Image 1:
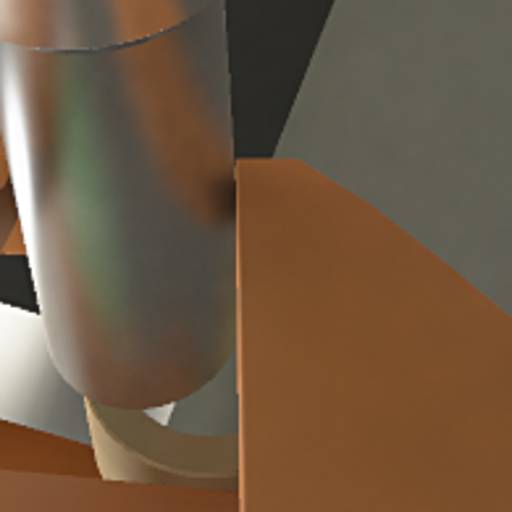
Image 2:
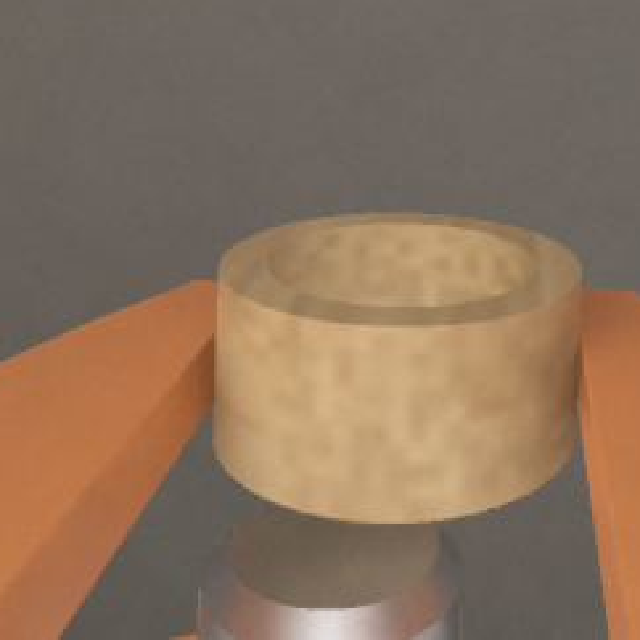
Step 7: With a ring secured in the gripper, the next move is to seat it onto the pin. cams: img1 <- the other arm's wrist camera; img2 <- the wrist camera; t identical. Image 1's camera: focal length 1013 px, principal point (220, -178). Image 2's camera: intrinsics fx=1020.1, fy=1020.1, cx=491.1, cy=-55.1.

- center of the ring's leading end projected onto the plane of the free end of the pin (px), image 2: (393, 500)
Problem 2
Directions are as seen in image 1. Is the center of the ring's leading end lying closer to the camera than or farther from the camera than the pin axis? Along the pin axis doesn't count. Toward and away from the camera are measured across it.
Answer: farther
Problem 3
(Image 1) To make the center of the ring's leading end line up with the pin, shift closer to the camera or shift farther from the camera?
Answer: closer
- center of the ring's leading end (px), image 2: (396, 424)
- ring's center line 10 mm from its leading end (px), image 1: (219, 388)
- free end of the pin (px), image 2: (335, 541)
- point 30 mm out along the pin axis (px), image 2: (353, 156)
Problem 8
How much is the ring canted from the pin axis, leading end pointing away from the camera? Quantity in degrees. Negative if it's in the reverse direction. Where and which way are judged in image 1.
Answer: 1
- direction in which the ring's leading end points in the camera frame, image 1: [-0.05, -0.87, -0.48]
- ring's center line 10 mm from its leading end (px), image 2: (401, 305)
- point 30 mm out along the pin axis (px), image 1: (168, 482)
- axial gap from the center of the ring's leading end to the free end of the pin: 6.4 mm
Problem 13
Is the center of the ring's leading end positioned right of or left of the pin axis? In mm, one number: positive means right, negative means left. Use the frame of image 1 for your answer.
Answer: 7.1
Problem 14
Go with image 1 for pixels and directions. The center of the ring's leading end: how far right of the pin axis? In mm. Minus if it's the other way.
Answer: 7.1
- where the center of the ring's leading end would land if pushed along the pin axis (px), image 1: (211, 295)
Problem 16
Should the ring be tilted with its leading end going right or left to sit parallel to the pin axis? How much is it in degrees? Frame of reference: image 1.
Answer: 0°
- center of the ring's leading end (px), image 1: (215, 332)
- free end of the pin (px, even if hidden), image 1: (146, 323)
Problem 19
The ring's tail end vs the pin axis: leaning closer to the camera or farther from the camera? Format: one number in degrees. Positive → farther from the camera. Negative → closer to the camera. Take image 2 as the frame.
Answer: 0
